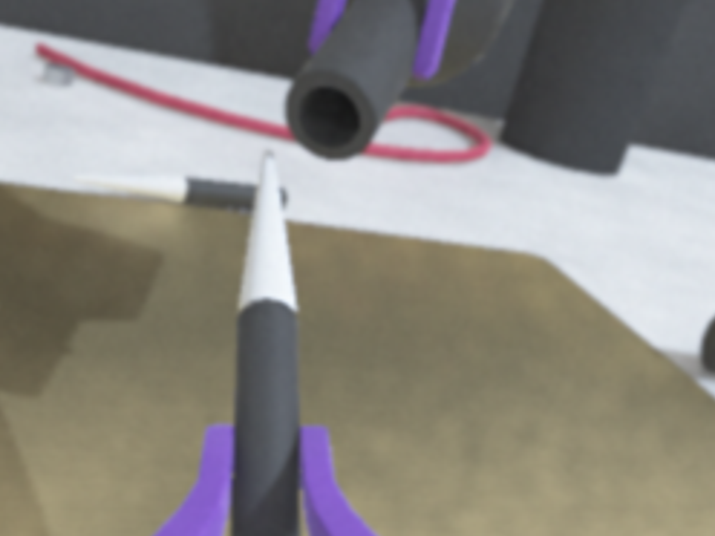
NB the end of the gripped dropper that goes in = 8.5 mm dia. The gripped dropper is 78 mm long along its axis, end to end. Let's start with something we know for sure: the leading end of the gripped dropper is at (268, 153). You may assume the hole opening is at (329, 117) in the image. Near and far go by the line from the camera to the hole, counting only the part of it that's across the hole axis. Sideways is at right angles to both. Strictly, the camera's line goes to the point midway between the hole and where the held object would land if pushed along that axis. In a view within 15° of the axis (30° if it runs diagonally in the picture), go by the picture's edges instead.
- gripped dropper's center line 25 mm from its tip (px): (267, 255)
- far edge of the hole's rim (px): (312, 141)
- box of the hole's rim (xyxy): [298, 85, 360, 148]
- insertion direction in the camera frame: [0.36, -0.69, 0.63]
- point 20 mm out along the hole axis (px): (286, 181)
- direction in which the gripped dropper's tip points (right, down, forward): [0.01, -0.81, 0.58]
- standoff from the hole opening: 1.6 mm
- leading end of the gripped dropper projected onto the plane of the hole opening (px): (271, 148)
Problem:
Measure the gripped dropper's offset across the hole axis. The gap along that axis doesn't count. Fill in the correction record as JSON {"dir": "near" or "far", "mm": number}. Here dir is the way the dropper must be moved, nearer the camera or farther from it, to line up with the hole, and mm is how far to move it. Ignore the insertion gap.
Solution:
{"dir": "near", "mm": 11.4}
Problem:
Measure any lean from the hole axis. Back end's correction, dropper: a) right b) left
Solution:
b
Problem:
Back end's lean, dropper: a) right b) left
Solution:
a
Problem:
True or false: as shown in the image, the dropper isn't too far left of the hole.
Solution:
False
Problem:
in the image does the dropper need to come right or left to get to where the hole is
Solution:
right
